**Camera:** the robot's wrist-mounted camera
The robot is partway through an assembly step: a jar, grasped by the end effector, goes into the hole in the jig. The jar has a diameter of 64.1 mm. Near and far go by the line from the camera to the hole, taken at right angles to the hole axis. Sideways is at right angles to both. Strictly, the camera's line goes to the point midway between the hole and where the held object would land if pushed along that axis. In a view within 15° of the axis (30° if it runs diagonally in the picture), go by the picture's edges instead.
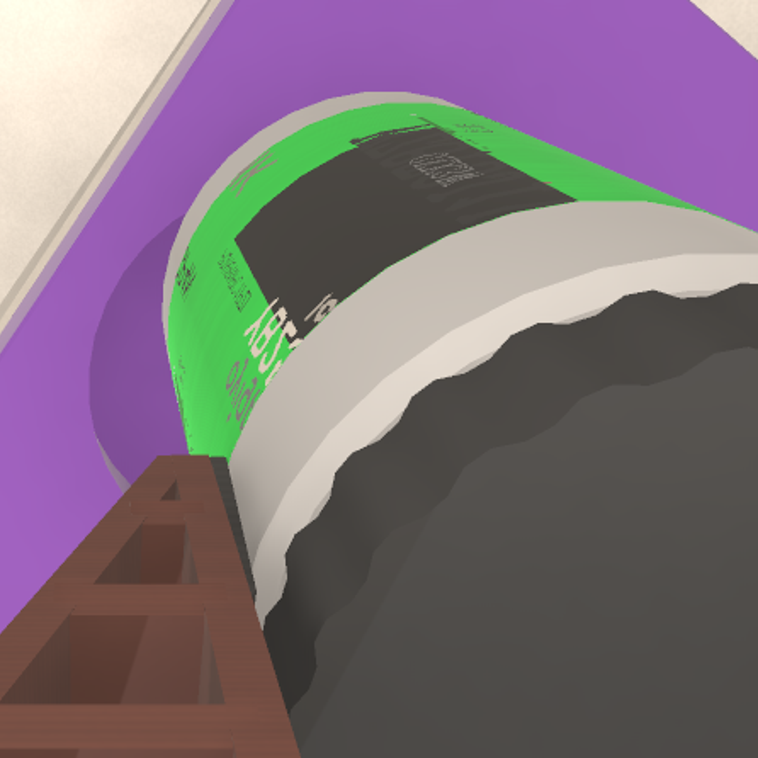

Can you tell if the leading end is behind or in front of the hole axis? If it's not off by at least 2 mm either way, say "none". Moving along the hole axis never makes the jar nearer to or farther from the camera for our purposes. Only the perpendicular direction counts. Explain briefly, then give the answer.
Leading end at (356, 297), hole at (280, 383)
Gap along the axis ≈ 6.9 mm
Pushed straight in, it lands at (344, 294)
Its miss has a component of 21.0 px away from the viewer
Scale that way ≈ 5.63 px/mm
Offset = 21.0 / 5.63 = 3.7 mm
=> Behind
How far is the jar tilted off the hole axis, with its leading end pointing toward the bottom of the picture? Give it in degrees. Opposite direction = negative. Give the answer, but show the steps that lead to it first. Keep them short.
Leading end at (356, 297)
50 mm back along its center line: (450, 417)
If it were straight, that would be at (483, 328)
The difference has a component of 94.8 px toward the bottom of the picture
At about 8.55 px/mm, that's 94.8 / 8.55 = 11.1 mm
Its back end leans asin(11.1 / 50) = 13° that way, so its leading end points toward the top of the picture
=> -13
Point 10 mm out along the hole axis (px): (294, 392)
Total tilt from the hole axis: 13°
